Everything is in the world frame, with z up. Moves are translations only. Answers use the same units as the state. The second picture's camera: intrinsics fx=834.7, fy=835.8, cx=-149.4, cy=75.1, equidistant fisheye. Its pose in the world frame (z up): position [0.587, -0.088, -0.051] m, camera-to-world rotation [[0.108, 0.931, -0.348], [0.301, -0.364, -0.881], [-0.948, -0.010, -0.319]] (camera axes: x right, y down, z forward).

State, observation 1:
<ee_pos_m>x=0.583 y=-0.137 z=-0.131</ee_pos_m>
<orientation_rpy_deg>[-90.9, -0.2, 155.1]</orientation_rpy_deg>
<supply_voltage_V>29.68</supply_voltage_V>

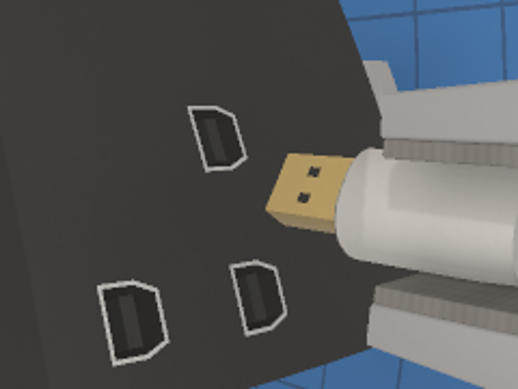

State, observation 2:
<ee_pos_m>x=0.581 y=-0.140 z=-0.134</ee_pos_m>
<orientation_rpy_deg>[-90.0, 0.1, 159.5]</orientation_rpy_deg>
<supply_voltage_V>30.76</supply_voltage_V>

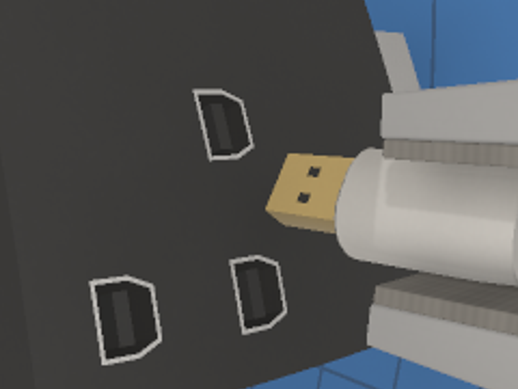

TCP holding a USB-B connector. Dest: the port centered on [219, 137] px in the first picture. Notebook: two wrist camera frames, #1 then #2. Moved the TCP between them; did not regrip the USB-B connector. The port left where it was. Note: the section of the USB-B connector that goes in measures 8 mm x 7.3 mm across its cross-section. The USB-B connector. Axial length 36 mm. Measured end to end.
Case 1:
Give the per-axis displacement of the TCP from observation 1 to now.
x=-0.002 y=-0.003 z=-0.003

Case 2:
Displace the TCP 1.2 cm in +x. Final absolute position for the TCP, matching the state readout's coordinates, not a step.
x=0.593 y=-0.140 z=-0.134
